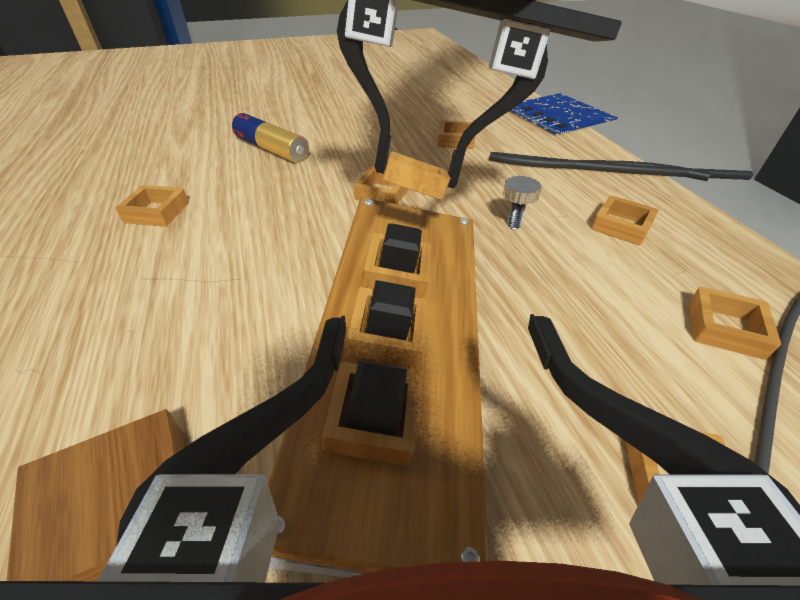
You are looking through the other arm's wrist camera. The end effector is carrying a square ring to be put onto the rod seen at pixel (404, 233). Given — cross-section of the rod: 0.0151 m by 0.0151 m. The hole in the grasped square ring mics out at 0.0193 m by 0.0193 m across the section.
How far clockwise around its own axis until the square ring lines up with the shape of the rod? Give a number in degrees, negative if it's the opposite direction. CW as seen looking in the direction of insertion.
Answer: -1

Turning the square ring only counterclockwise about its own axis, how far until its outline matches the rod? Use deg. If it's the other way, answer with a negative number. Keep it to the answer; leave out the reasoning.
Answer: 1

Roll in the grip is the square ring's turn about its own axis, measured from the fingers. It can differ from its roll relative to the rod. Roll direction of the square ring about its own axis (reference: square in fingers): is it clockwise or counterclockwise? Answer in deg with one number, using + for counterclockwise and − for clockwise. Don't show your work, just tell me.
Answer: 1

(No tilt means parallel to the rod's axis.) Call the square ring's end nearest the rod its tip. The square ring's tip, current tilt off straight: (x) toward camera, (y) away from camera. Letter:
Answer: x

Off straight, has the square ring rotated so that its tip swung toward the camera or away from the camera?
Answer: Toward the camera

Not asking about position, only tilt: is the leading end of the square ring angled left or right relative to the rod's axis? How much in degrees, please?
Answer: left, 7°

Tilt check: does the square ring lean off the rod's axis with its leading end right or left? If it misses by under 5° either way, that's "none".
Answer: left

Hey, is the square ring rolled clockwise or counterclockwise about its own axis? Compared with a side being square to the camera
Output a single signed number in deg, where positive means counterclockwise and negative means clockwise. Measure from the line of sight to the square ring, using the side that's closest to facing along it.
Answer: 3

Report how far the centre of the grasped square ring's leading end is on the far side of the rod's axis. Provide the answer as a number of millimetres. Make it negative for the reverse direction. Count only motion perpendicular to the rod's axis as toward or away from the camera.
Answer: 28.2

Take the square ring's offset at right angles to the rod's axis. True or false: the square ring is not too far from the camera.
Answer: False
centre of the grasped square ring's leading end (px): (412, 185)
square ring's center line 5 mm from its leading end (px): (416, 174)
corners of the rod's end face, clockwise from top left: (392, 223), (418, 228), (416, 243), (389, 238)
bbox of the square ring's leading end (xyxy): [382, 171, 442, 200]
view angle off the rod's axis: 55°
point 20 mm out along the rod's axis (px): (413, 190)
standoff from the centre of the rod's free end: 6.9 mm
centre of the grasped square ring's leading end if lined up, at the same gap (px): (406, 219)
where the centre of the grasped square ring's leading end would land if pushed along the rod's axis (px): (409, 198)
